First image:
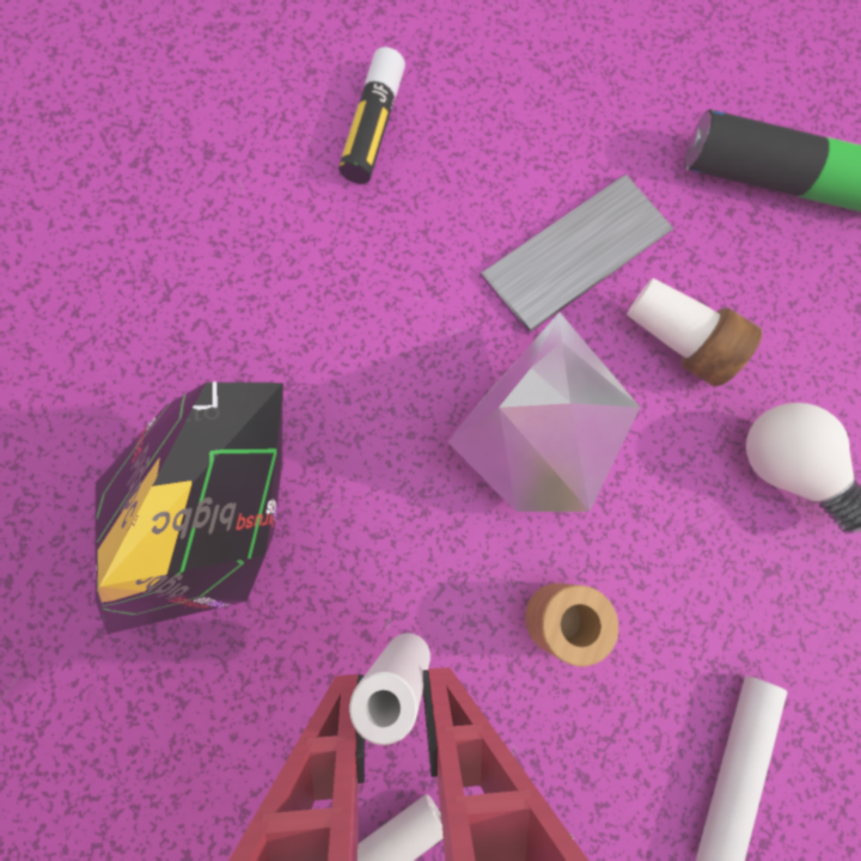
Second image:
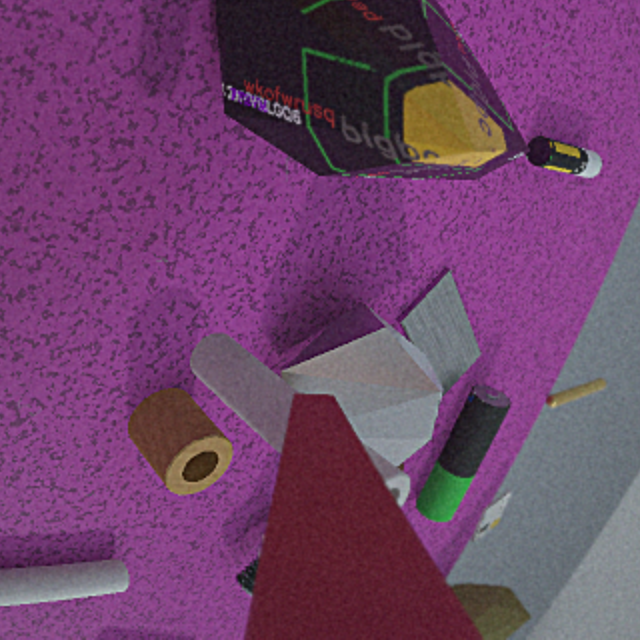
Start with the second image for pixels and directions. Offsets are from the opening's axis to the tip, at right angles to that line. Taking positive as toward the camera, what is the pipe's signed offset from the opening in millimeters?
+40 mm

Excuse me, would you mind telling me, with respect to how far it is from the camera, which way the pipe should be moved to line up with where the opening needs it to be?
Farther from the camera

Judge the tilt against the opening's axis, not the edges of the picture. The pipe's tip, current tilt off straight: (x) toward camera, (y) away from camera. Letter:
y

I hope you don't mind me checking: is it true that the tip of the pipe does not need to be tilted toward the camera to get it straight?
No

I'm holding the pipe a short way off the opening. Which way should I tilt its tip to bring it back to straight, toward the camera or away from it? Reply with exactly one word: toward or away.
toward
